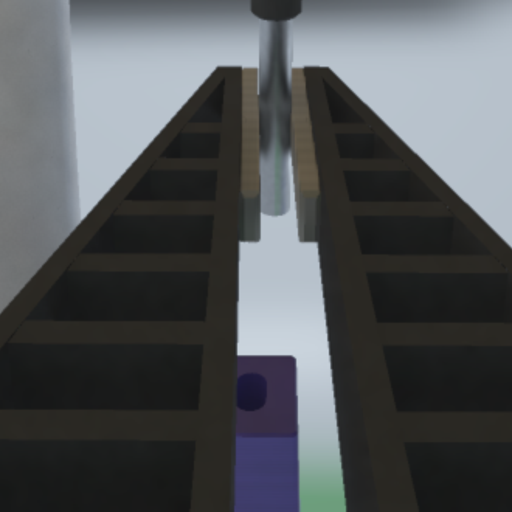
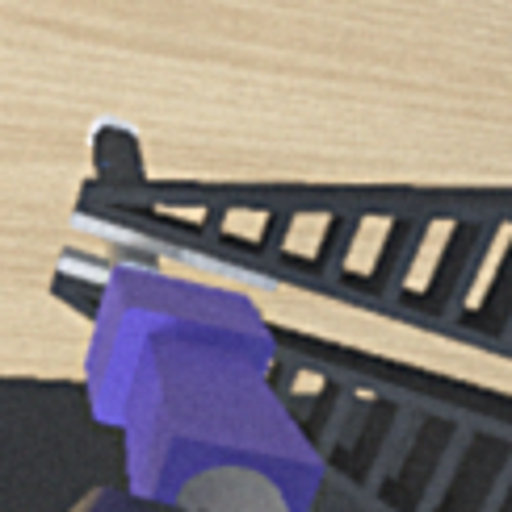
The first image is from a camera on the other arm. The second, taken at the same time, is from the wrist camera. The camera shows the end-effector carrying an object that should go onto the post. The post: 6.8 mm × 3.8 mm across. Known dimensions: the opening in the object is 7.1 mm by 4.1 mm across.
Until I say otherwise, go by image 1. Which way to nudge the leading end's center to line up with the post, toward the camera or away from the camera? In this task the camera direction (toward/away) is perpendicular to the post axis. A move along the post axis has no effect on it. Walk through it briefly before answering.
Image 1: leading end at (250, 391), post at (273, 200)
Image 2: leading end at (166, 332), post at (137, 280)
Let g be the gap along the axis, d the offset away from image 1's camera, and s the offset to the right in image 1
s ≈ -2.7 mm
In image 1 it looks 23.3 mm out along the axis: 0.86 g - 0.51 d - 0.01 s = 23.3
In image 2 it looks 2.1 mm across the axis (right is positive): -0.9 d - 0.44 s = 2.1
Solving: g = 26.5 mm, d = -1.0 mm
Answer: away

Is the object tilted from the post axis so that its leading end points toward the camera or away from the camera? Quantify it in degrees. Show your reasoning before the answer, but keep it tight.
Leading end at (250, 391)
10 mm back along its center line: (252, 461)
If it were straight, that would be at (250, 456)
The difference has a component of 5.2 px toward the camera
At about 6.49 px/mm, that's 5.2 / 6.49 = 0.8 mm
Its back end leans asin(0.8 / 10) = 5° that way, so its leading end points away from the camera
Answer: away, 5°

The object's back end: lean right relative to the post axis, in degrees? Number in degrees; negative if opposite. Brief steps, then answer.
Leading end at (250, 391)
10 mm back along its center line: (252, 461)
If it were straight, that would be at (250, 456)
The difference has a component of 2.4 px right
At about 7.69 px/mm, that's 2.4 / 7.69 = 0.3 mm
Its back end leans asin(0.3 / 10) = 2° that way, so its leading end points left
Answer: 2

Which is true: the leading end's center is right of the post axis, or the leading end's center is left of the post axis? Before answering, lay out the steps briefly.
Leading end at (250, 391), post at (273, 200)
Gap along the axis ≈ 26.4 mm
Pushed straight on, it lands at (251, 205)
Its miss has a component of 22.4 px left
Scale that way ≈ 8.26 px/mm
Offset = 22.4 / 8.26 = 2.7 mm
Answer: left

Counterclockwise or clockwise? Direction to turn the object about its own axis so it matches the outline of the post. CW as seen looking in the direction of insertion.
clockwise
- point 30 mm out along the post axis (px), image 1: (271, 409)
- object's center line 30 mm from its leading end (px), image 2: (214, 467)
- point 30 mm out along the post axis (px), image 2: (151, 365)
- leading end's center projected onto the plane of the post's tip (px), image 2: (151, 261)

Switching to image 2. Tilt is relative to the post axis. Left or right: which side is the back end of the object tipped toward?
Right

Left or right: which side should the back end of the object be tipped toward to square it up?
Left

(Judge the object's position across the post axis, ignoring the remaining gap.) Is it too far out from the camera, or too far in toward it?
Too far in toward the camera, 1.9 mm.

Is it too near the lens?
Yes
